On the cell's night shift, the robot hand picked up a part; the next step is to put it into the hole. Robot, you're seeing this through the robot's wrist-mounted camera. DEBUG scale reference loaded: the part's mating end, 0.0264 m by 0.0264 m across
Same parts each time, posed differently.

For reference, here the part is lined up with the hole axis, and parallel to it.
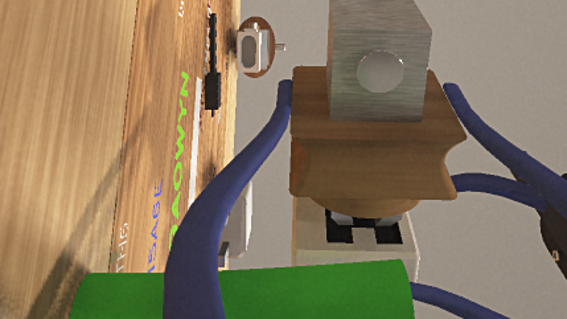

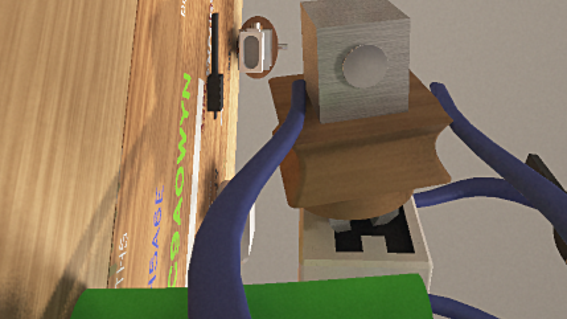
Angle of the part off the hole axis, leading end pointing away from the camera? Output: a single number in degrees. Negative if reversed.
-2
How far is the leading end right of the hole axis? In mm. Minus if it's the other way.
-6.5
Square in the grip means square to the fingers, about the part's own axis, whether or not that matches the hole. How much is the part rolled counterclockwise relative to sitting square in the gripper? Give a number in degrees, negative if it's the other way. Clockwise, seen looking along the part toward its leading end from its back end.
11
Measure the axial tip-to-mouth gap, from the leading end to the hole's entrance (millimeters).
1.7 mm

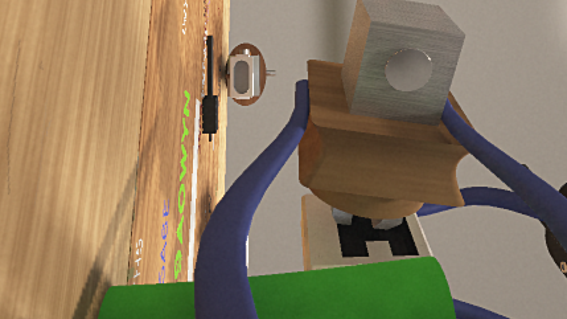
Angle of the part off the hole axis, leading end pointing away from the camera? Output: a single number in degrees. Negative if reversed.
1
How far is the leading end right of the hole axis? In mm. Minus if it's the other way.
-6.4
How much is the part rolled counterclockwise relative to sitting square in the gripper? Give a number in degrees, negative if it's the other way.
2
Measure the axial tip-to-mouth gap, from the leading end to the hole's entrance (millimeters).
8.0 mm

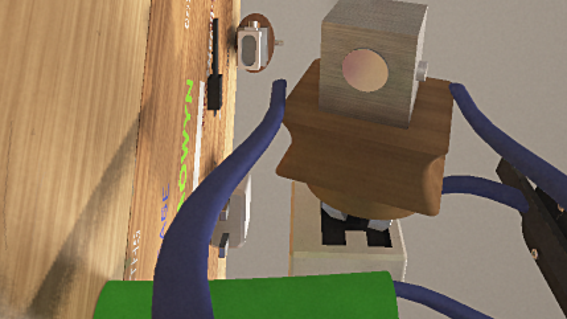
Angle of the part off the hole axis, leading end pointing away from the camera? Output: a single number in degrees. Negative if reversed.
-2
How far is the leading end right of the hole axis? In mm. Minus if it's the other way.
2.8
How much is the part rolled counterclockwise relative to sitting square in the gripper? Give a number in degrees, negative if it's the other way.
-19
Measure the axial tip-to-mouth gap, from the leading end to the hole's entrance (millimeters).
17.5 mm

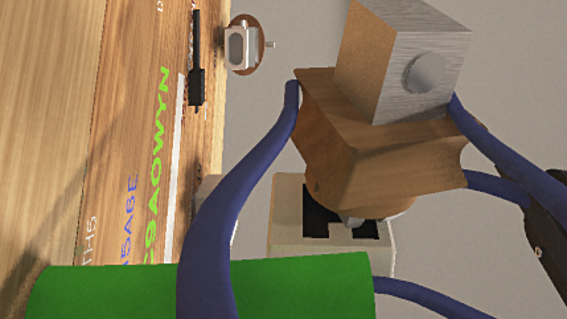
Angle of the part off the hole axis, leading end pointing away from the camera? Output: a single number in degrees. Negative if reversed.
-2
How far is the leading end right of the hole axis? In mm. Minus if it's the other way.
7.2
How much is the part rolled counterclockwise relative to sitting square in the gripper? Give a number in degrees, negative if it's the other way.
24
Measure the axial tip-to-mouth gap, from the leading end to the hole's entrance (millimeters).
2.3 mm

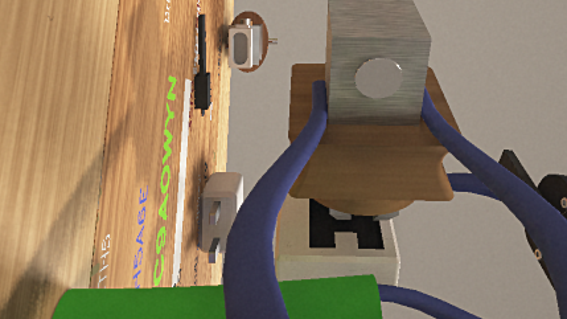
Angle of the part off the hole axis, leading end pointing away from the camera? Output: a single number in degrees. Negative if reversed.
2
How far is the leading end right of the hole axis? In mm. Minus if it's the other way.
5.7
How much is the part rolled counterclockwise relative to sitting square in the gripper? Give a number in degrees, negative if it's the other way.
0
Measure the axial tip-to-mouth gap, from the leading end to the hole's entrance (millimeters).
8.0 mm

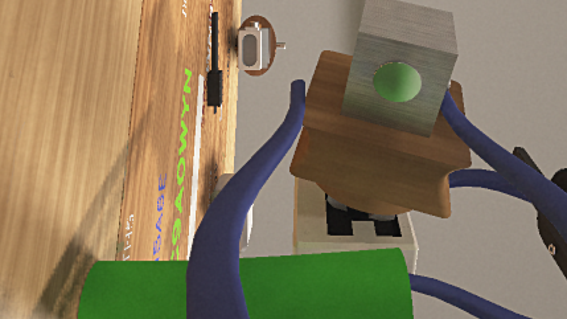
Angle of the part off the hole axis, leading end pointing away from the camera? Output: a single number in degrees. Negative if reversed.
6
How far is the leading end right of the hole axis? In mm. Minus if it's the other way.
-0.4
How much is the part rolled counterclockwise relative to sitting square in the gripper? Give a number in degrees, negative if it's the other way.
-12
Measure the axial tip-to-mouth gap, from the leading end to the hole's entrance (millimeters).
4.8 mm

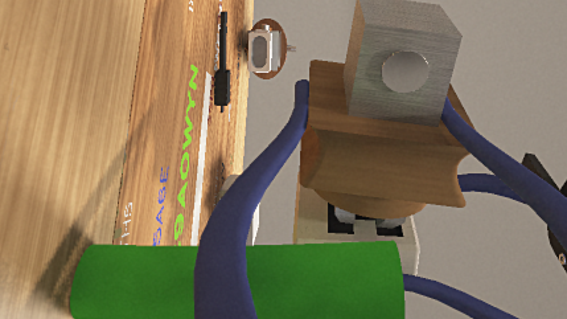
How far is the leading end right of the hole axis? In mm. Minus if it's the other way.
0.2
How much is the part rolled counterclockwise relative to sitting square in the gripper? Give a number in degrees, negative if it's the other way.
-1
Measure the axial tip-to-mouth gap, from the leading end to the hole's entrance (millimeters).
3.3 mm
